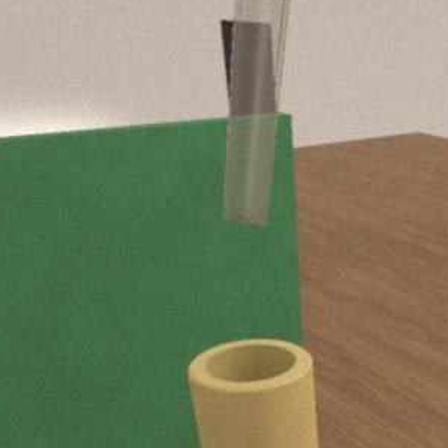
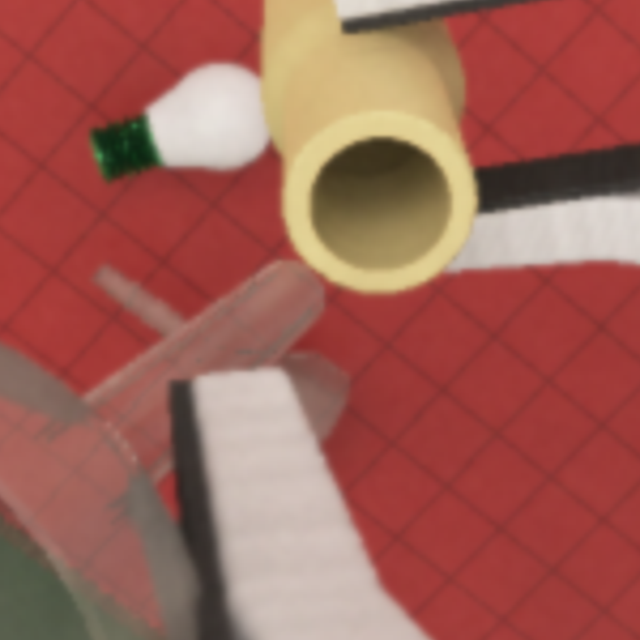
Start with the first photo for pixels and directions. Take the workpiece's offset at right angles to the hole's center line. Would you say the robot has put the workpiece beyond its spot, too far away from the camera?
Yes
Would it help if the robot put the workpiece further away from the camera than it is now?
No
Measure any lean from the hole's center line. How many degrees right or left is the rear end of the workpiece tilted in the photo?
11.5° right.
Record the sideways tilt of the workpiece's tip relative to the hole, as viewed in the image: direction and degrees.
Left, 11.5°
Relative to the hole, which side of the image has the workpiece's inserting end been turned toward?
Left
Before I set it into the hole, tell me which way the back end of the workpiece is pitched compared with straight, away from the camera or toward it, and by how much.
Away from the camera by 16.7°
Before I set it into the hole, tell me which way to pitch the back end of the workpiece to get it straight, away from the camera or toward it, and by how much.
Toward the camera by 16.7°
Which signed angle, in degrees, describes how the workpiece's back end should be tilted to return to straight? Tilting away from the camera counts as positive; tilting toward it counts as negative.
-16.7°
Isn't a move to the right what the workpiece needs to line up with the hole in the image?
No
